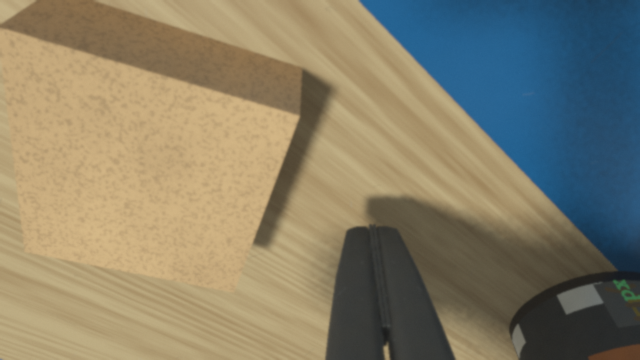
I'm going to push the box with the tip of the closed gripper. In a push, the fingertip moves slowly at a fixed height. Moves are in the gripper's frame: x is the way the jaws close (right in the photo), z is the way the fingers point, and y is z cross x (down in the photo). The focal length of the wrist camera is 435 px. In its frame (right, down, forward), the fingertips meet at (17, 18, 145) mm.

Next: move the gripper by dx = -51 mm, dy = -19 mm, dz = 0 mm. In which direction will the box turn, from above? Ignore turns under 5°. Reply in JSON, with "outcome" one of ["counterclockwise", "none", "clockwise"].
{"outcome": "none"}

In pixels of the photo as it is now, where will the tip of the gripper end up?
(208, 191)

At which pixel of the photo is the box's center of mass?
(158, 163)
